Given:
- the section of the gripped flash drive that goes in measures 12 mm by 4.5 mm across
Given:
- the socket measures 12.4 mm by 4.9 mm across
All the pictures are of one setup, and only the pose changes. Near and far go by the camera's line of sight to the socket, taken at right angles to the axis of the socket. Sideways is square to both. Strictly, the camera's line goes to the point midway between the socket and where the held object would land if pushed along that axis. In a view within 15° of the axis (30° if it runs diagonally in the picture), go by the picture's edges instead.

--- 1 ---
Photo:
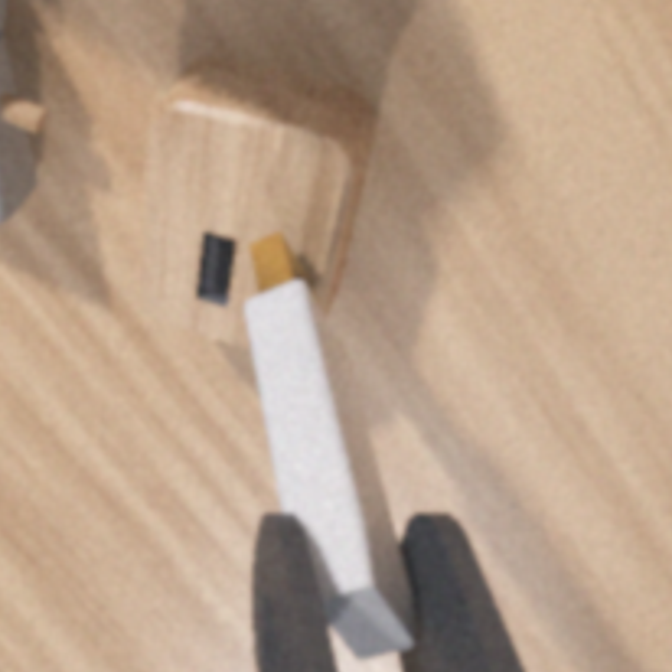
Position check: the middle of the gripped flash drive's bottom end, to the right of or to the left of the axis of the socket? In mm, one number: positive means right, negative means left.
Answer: 8
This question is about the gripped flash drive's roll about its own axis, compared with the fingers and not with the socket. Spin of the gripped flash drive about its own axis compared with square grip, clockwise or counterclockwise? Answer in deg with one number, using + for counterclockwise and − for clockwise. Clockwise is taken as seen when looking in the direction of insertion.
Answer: 31.0
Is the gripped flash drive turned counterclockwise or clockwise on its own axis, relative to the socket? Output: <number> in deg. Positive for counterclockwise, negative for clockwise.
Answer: 31.0
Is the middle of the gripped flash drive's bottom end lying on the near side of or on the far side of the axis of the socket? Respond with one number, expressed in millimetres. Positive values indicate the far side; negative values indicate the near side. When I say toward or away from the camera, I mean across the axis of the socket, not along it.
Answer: -8
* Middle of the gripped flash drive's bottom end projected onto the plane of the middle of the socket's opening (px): (287, 257)

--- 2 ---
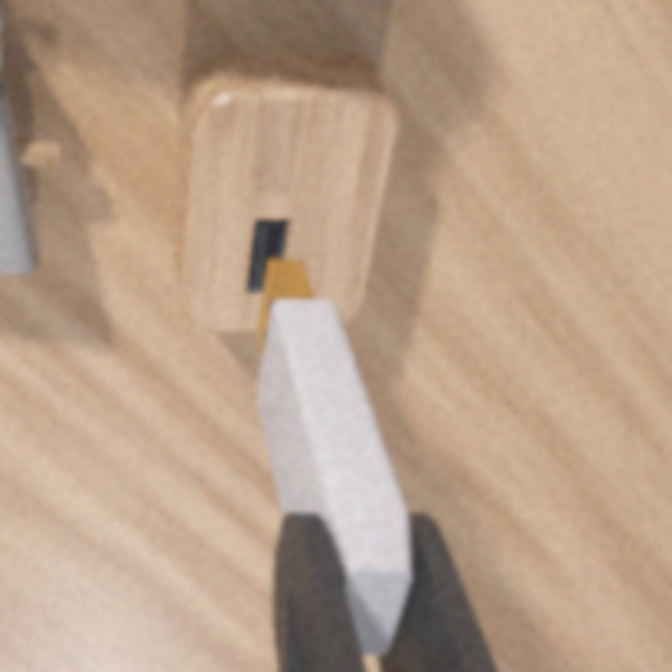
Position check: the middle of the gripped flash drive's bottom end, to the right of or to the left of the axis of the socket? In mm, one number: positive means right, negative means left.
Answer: 0
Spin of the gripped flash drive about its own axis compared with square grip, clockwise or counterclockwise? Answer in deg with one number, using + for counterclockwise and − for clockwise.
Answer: -1.9
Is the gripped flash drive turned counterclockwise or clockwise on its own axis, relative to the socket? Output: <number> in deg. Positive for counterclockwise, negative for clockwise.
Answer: -1.9
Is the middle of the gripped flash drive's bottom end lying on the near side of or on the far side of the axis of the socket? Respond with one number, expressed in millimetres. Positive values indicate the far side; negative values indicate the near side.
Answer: 0
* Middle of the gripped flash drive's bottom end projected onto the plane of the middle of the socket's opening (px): (267, 257)

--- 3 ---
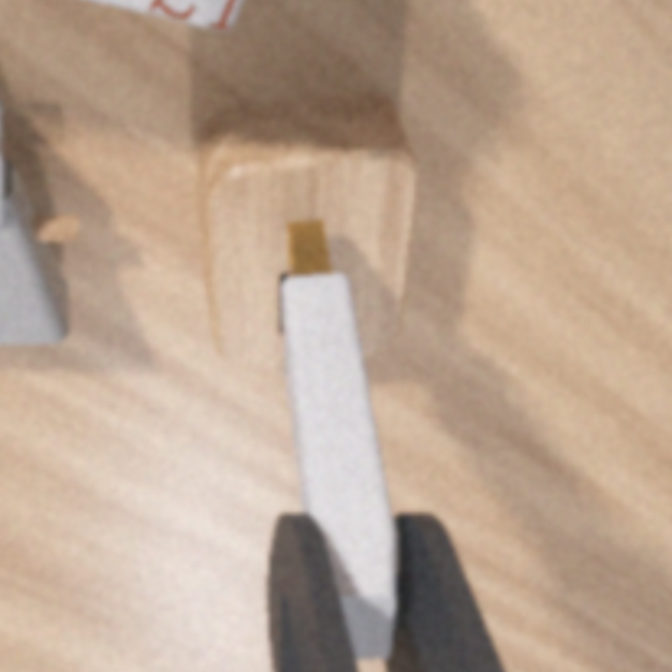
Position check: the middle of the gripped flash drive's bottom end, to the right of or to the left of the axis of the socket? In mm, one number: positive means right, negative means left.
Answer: 3
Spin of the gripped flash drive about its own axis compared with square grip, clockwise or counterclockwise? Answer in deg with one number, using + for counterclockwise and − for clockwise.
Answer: 9.4
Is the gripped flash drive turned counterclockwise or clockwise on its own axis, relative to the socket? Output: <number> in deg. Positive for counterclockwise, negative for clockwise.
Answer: 1.8
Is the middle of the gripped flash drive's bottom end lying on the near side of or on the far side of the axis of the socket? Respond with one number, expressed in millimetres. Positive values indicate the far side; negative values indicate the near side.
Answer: -13
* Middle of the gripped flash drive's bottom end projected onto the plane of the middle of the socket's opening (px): (300, 233)

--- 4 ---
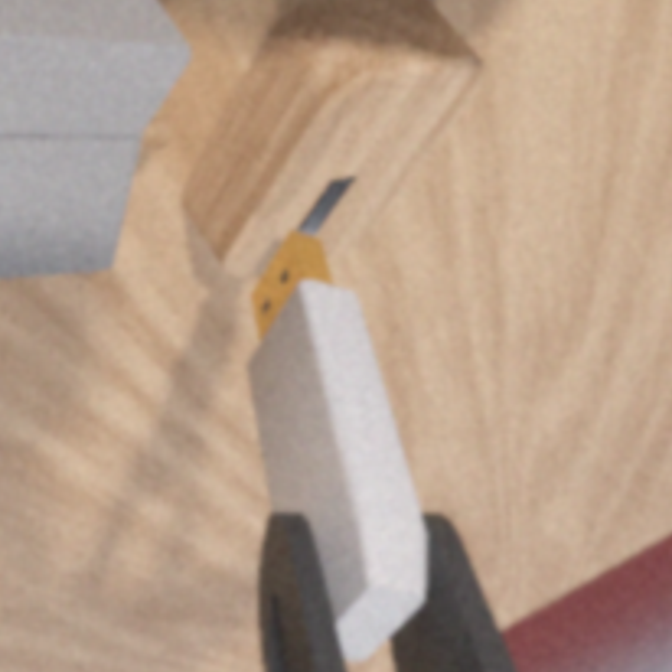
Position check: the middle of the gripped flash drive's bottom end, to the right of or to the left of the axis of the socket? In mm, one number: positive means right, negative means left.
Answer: -8
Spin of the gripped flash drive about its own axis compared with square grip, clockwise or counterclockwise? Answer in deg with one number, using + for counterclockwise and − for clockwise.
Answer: -18.7
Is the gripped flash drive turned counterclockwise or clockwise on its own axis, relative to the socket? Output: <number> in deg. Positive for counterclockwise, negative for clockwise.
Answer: -3.7
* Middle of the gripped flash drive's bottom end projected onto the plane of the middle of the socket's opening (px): (263, 235)

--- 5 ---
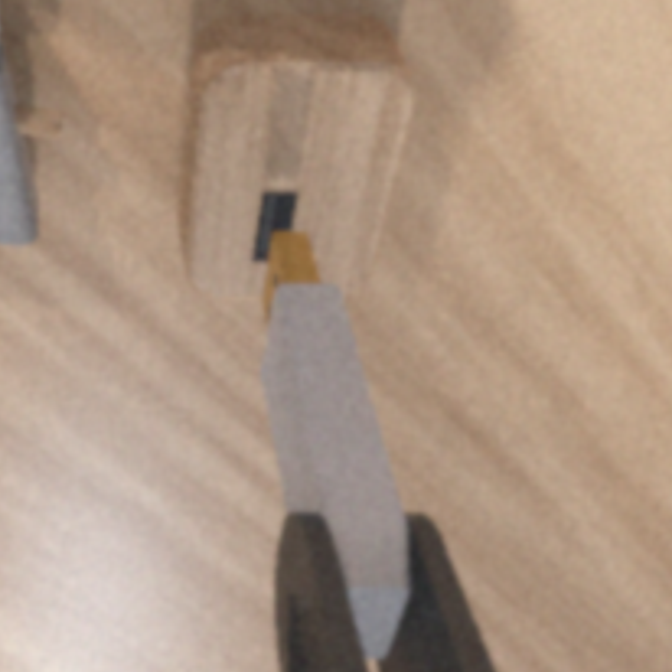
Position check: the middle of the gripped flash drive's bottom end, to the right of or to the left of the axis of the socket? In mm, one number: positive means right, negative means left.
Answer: 0
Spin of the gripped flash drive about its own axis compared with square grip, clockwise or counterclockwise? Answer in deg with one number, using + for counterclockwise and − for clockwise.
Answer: 0.0
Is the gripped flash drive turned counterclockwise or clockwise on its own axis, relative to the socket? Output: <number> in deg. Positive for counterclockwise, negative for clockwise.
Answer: 0.0
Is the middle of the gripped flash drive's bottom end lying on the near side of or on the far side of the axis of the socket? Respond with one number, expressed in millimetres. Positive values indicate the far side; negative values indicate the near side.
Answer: 0
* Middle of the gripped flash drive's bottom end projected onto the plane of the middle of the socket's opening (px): (274, 227)

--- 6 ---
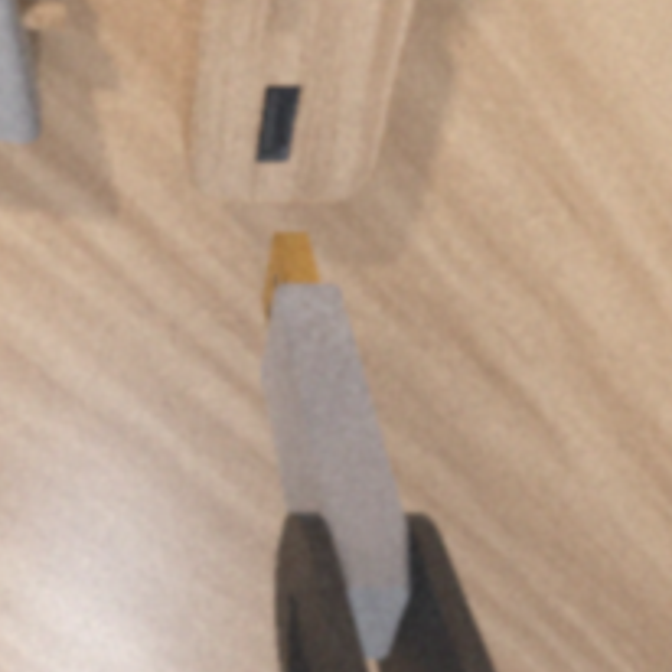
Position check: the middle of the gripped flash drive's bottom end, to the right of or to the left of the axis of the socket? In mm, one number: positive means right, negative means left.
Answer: -4
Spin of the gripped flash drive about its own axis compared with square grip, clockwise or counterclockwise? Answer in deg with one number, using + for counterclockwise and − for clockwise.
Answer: 0.0
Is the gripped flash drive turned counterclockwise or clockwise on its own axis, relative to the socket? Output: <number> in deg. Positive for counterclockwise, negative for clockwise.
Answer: 0.0
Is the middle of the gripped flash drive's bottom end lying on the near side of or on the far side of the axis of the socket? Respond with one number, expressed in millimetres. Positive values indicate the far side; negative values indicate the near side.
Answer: 10
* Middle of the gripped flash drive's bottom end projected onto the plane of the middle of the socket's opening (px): (265, 185)

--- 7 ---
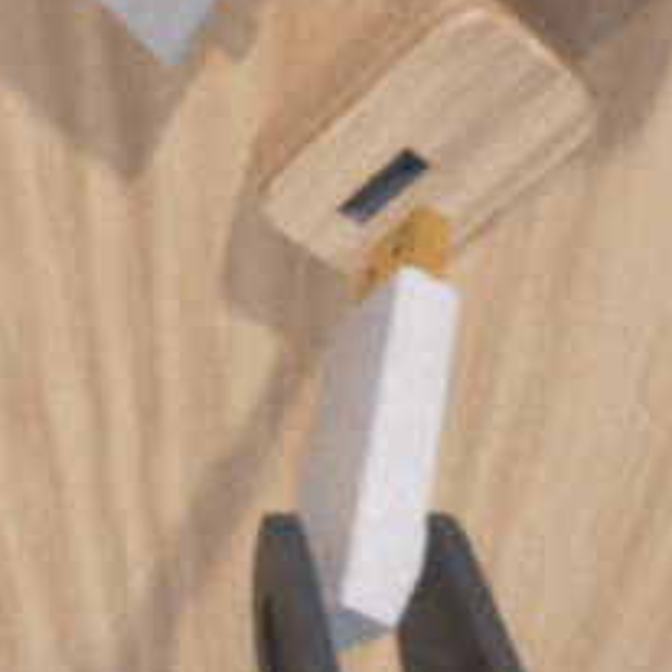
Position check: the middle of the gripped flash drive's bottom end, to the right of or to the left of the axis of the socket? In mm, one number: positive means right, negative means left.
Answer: 1
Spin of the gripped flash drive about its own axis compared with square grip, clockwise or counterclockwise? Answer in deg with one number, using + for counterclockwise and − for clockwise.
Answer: -20.4
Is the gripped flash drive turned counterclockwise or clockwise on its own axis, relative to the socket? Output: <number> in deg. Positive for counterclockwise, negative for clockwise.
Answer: 14.0
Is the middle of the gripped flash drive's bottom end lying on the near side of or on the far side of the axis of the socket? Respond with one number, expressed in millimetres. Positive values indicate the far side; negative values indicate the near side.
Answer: 2
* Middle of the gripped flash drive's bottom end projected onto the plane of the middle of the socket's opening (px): (392, 197)

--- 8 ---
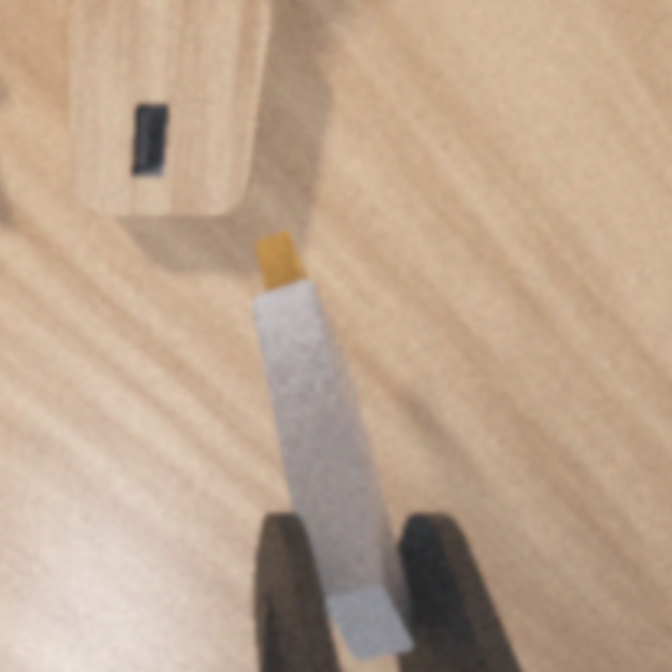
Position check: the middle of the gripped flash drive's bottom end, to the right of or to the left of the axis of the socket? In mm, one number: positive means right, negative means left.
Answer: 16
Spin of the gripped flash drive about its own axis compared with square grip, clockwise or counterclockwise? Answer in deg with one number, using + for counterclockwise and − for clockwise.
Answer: 25.6
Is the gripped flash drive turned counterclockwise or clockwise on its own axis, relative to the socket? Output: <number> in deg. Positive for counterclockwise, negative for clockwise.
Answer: 25.6
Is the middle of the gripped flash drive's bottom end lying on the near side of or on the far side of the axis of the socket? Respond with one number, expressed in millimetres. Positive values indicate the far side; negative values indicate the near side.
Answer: 9
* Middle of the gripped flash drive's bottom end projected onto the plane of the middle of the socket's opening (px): (267, 174)
